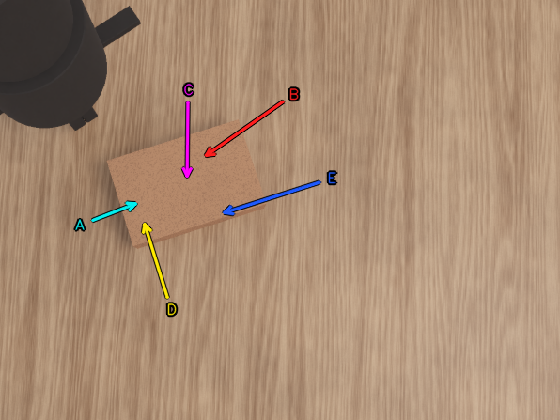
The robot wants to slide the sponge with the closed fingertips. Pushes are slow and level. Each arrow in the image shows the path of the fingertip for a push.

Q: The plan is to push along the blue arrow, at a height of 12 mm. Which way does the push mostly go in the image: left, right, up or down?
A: left

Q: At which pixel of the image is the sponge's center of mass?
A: [187, 185]

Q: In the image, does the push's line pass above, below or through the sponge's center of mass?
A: Below it

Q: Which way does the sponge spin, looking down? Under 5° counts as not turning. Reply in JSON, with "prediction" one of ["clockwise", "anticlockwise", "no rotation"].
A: {"prediction": "clockwise"}
